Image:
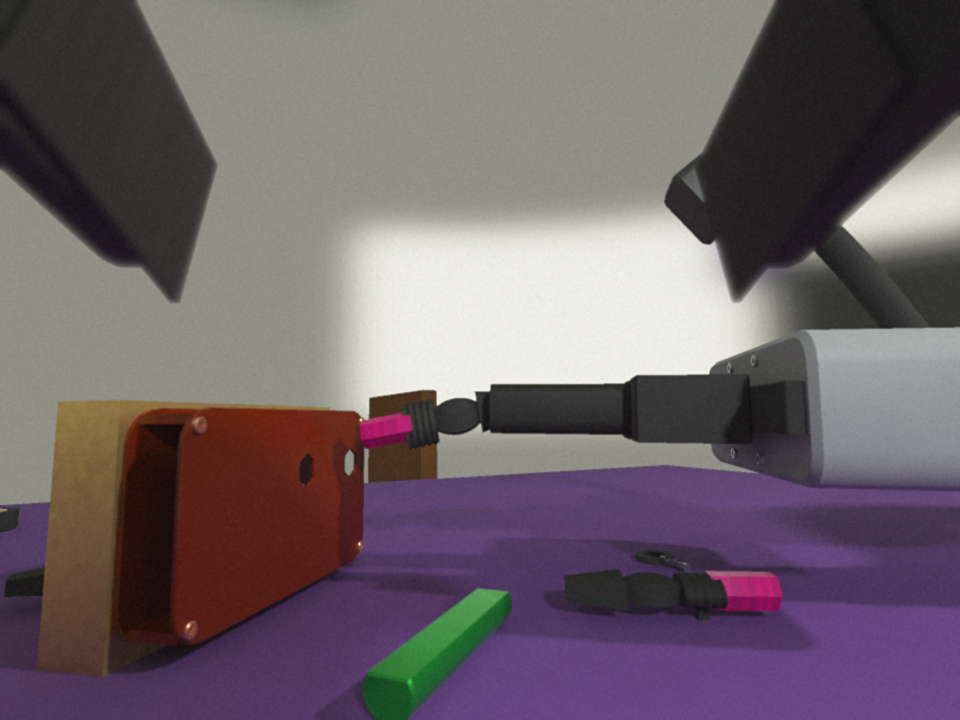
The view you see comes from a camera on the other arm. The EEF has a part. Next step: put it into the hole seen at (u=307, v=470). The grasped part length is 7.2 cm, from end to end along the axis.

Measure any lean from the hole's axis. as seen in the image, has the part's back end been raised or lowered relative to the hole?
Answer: it's been raised.
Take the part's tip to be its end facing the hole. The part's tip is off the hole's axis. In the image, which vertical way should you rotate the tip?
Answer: Up
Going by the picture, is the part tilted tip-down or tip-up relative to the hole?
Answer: tip-down
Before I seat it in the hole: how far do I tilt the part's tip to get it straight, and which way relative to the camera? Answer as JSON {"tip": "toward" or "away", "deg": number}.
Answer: {"tip": "away", "deg": 13}
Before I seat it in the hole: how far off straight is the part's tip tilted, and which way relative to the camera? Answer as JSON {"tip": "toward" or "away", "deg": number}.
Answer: {"tip": "toward", "deg": 13}
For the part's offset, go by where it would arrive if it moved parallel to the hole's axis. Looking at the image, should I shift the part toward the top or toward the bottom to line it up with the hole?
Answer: Shift it toward the bottom of the image.
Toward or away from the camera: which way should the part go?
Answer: Toward the camera
